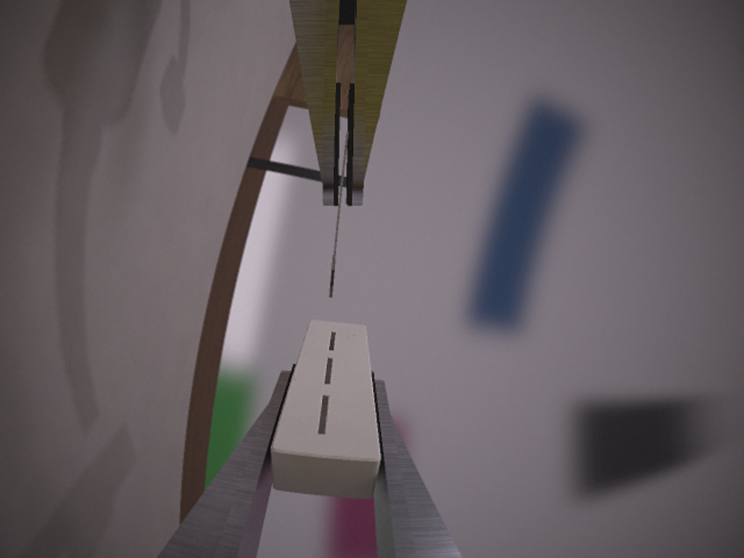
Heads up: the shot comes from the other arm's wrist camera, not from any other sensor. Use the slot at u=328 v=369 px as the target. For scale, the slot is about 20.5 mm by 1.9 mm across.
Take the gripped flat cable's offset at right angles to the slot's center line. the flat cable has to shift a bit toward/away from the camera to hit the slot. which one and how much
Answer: toward, 12.1 mm
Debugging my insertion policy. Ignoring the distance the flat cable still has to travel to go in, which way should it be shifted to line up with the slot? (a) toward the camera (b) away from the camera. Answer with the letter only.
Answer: a
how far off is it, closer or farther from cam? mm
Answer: farther, 12.1 mm
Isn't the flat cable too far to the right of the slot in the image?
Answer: No
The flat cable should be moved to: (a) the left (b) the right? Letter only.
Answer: b
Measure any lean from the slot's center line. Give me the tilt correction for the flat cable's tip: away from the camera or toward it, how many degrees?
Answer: Toward the camera, 6°
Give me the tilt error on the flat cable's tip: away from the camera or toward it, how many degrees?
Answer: Away from the camera, 6°
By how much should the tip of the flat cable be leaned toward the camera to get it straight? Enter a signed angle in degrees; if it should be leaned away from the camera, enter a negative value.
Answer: 6°
